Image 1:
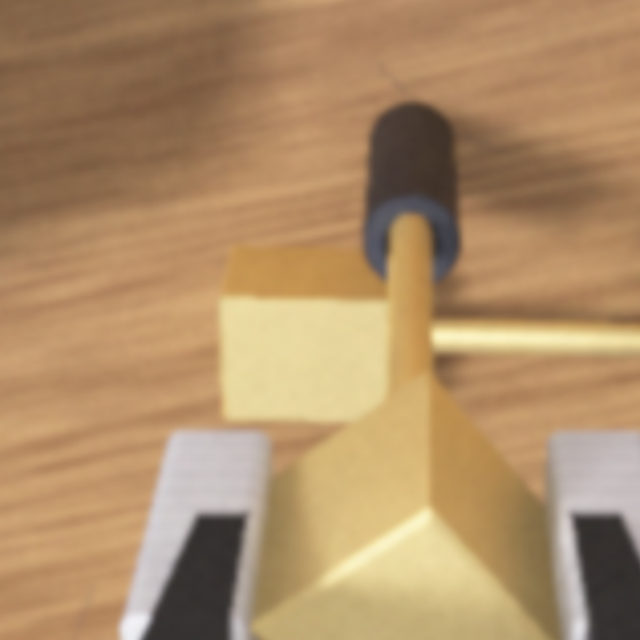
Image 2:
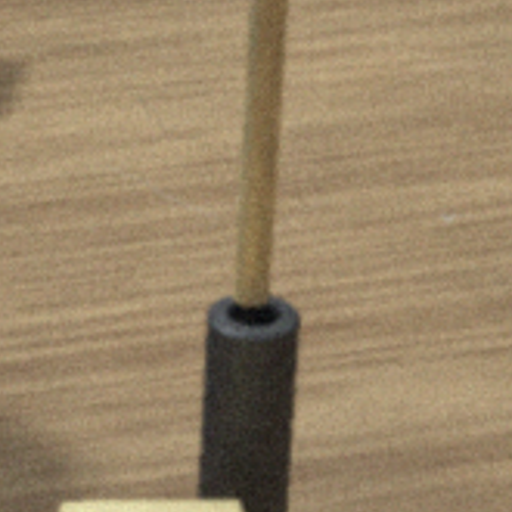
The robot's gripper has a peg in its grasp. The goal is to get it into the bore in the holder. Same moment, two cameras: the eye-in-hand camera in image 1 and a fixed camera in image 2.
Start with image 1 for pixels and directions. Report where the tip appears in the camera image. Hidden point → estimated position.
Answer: [410, 232]
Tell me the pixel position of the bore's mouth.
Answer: [412, 244]
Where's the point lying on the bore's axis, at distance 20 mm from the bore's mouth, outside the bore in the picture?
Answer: [412, 325]
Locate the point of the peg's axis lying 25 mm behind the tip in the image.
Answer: [409, 342]
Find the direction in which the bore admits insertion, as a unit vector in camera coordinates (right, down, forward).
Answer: [0.00, -0.52, 0.86]
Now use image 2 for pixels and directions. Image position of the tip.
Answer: [250, 296]
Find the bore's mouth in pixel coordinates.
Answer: [253, 313]
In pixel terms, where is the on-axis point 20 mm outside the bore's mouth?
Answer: [263, 151]
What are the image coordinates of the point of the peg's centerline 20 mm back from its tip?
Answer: [260, 137]
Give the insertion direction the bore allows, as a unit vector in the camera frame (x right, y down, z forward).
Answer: [-0.01, 0.85, 0.52]
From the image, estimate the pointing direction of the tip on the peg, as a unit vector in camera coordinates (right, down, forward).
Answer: [-0.01, 0.84, 0.54]
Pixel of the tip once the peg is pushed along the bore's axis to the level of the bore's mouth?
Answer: [250, 305]
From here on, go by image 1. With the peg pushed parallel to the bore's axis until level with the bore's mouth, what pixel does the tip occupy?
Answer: [410, 228]
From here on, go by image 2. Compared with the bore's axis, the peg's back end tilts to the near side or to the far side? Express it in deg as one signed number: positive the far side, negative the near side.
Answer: -1
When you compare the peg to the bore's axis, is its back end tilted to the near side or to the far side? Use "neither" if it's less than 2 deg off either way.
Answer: neither
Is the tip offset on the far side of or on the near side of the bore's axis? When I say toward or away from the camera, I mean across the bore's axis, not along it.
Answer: far side
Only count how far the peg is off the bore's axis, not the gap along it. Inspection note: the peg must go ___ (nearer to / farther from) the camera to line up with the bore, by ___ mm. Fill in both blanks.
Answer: Nearer to, 1.7 mm
